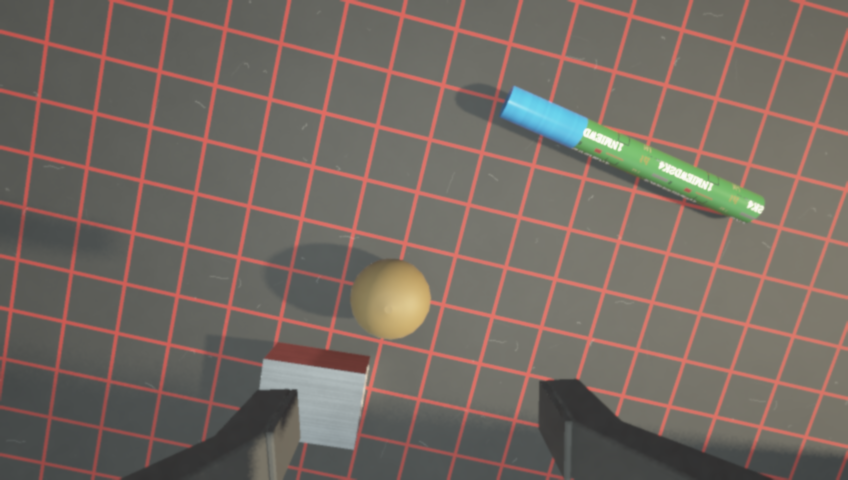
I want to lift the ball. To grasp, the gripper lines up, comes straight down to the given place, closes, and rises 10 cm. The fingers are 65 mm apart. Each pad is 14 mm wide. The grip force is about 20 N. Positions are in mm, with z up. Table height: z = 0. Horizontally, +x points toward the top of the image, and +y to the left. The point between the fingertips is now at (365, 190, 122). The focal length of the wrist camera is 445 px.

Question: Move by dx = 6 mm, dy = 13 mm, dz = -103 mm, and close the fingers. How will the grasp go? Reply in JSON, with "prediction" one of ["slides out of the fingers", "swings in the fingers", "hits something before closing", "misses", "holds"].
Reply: {"prediction": "holds"}

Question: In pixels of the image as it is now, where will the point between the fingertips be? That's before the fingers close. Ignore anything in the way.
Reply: (390, 293)

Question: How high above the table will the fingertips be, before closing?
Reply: 19 mm
